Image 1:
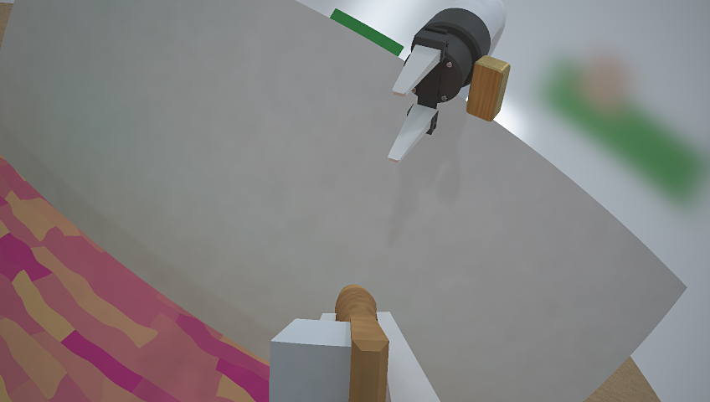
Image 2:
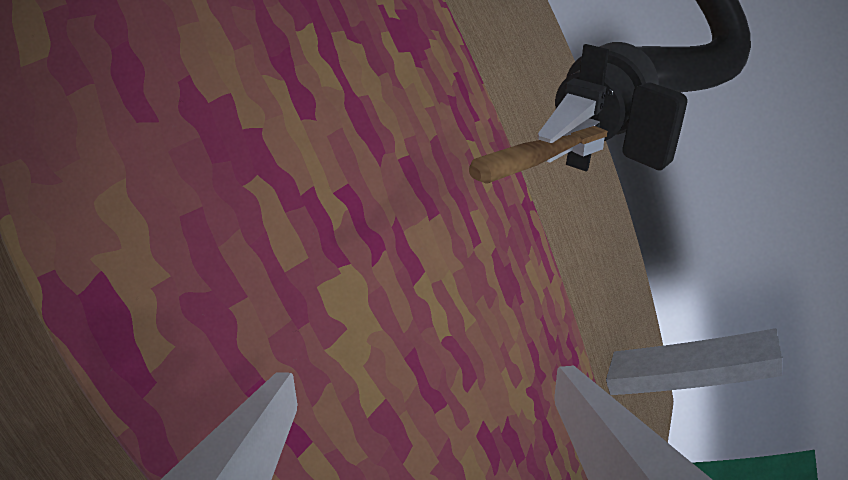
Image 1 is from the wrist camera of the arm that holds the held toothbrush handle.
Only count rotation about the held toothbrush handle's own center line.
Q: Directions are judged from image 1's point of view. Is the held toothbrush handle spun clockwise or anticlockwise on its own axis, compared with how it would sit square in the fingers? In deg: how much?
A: clockwise, 4°
